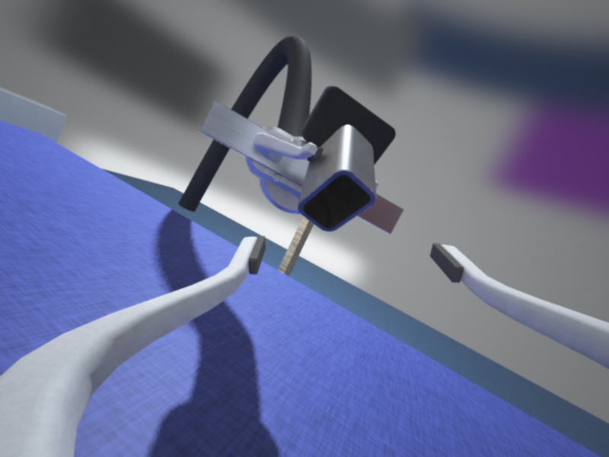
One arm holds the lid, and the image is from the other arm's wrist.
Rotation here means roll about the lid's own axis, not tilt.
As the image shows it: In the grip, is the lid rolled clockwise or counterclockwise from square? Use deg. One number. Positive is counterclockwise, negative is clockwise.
-12

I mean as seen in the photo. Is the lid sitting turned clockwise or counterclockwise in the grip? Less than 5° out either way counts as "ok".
clockwise

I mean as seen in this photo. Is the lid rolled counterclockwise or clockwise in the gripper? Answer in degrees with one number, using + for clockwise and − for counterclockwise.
12
